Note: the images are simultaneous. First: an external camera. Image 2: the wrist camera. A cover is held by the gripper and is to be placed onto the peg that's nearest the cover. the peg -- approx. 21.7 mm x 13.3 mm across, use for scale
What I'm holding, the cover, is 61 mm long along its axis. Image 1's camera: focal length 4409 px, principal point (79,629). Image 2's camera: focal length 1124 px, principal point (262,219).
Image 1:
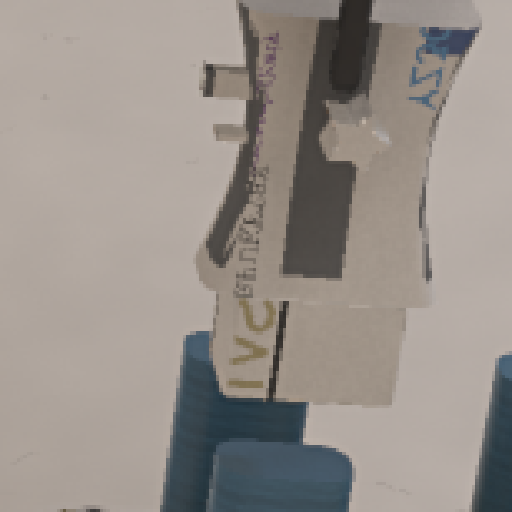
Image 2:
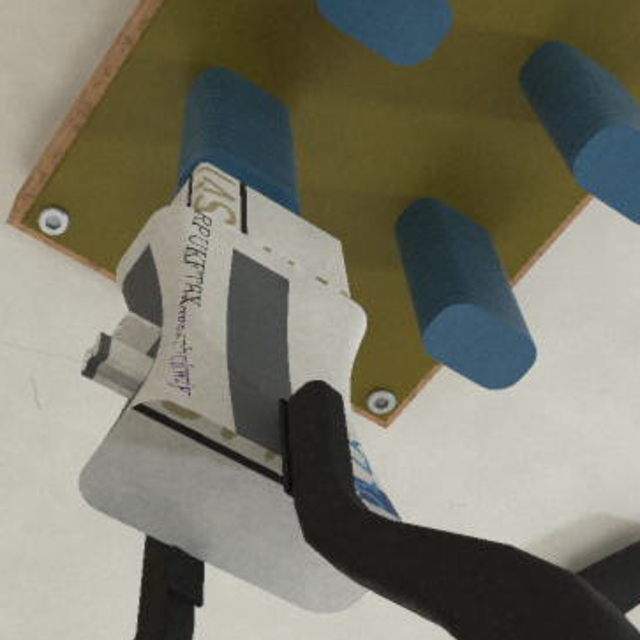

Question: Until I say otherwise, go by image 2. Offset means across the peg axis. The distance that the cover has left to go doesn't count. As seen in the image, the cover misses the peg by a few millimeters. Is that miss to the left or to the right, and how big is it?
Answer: To the right, 0.7 mm
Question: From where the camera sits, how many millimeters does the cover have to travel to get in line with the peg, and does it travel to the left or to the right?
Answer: 0.7 mm, to the left
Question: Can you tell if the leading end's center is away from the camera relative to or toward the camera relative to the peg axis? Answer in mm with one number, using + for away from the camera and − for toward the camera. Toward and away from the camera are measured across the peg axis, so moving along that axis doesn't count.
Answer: -0.3
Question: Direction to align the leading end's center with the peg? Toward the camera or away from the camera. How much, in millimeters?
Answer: Away, 0.3 mm
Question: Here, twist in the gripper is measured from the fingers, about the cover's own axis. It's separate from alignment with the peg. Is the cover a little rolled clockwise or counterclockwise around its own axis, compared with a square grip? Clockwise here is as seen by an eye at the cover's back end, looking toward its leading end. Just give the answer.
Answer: Counterclockwise
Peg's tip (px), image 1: (285,460)
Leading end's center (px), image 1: (299,378)
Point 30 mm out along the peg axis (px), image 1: (312,284)
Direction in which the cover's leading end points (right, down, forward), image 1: [-0.12, 0.88, 0.45]
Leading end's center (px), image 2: (242,244)
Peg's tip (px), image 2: (238,206)
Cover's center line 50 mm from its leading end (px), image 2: (245,446)
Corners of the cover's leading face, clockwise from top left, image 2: (202,158), (344,242), (279,324), (140,246)
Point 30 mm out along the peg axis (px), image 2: (238,300)
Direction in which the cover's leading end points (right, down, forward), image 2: [-0.02, -0.46, 0.89]
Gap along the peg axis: 14.0 mm
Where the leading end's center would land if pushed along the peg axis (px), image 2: (242,204)
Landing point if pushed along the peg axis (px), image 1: (287,459)
